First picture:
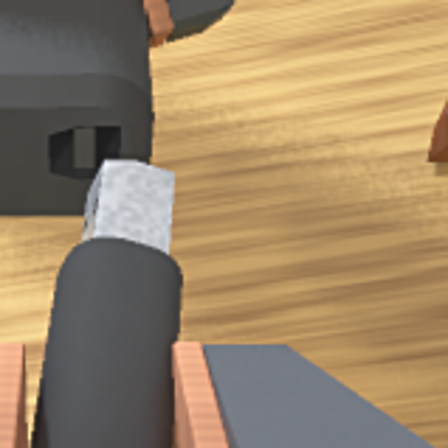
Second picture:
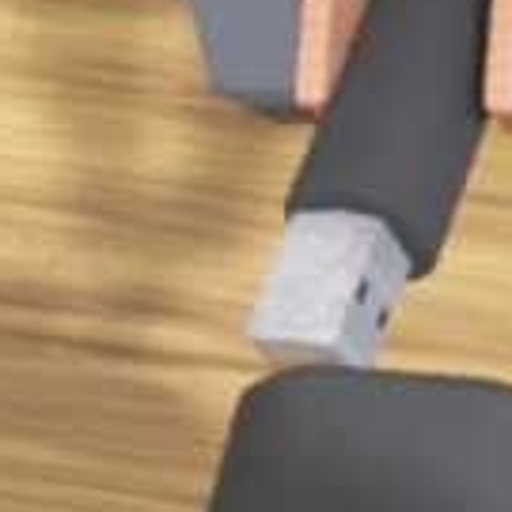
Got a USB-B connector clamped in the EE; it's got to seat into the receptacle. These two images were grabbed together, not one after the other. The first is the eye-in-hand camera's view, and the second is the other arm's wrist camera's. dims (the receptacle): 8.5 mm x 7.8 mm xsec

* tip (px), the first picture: (128, 184)
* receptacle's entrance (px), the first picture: (84, 154)
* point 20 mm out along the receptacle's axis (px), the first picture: (86, 305)
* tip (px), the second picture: (307, 366)
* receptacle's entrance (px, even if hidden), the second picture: (356, 416)
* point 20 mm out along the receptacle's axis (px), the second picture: (405, 199)
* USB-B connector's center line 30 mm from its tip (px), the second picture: (423, 74)
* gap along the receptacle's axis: 4.1 mm
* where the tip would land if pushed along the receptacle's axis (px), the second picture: (296, 413)
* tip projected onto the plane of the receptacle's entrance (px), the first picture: (127, 156)
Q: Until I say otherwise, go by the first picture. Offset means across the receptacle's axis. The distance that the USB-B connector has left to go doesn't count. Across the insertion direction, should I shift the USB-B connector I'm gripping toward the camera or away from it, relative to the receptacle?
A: I should shift it toward the camera.
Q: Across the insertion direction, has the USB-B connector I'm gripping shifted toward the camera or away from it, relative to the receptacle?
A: It has shifted away from the camera.
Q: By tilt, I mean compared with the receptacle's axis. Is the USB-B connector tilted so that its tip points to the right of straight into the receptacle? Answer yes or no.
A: yes
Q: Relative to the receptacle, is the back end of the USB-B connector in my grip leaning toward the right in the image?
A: No
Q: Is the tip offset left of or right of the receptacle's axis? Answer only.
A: right
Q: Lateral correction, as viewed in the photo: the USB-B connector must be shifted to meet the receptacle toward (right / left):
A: Left
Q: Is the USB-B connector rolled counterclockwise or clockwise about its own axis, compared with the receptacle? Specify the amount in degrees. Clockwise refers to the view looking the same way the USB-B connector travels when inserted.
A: clockwise, 17°
